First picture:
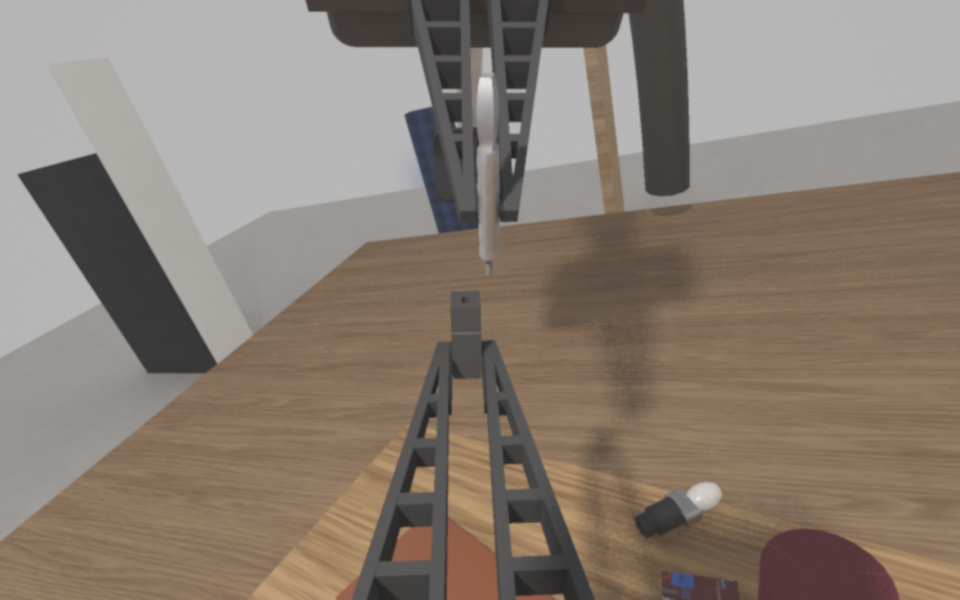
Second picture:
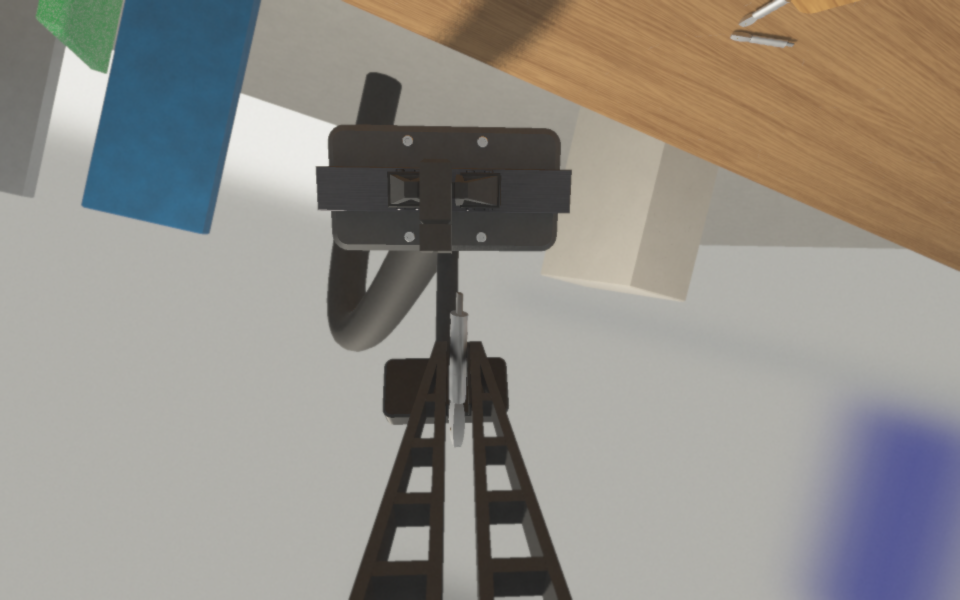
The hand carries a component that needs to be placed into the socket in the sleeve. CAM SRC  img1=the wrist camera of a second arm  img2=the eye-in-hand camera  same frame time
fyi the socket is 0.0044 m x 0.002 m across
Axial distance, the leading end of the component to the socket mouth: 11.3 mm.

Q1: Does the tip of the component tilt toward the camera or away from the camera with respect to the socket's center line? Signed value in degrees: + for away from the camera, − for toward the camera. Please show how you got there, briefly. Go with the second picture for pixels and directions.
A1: If it were straight, the component would be seen about 92° from end-on
It's seen about 101° from end-on
Its tail end leans 101 - 92 = 9° away from the camera, so its tip points toward the camera
Final answer: -9
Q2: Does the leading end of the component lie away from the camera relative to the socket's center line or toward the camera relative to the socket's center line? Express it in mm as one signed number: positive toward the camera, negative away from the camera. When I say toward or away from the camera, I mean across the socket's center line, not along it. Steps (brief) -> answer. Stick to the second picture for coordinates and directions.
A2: The second picture: tip at [459, 293], socket at [436, 252]
The first picture: tip at [489, 271], socket at [465, 299]
Let g be the gap along the axis, d the offset away from the second picture's camera, and s the offset to the right in the second picture
s ≈ 6.6 mm
In the second picture it looks 11.7 mm out along the axis: 1.0 g + 0.05 d = 11.7
In the first picture it looks 6.9 mm out along the axis: 0.89 g - 0.45 d - 0.01 s = 6.9
Solving: g = 11.4 mm, d = 7.0 mm
Final answer: -7.0
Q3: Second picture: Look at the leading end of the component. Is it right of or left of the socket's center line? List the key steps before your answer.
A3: Tip at [459, 293], socket at [436, 252]
Gap along the axis ≈ 11.3 mm
Pushed straight in, it lands at [460, 253]
Its miss has a component of 23.6 px right
Scale that way ≈ 3.6 px/mm
Offset = 23.6 / 3.6 = 6.6 mm
Final answer: right
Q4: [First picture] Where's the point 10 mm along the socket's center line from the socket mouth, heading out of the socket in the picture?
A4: [464, 266]
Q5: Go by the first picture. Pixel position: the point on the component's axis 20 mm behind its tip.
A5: [488, 199]
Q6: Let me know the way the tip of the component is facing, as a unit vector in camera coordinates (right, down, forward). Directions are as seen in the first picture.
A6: [0.02, 0.81, 0.59]
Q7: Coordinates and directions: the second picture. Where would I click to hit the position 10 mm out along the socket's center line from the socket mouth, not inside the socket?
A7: [436, 289]
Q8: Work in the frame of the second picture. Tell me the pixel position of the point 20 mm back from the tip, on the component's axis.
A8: [458, 359]
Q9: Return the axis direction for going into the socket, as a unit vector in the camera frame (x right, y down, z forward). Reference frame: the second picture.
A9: [0.00, -1.00, -0.04]
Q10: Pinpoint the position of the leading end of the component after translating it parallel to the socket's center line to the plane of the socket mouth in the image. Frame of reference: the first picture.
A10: [489, 310]
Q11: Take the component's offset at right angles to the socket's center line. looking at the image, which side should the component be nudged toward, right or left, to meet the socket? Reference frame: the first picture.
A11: left
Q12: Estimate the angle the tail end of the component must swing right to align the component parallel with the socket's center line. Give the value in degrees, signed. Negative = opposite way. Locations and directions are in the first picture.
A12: +1
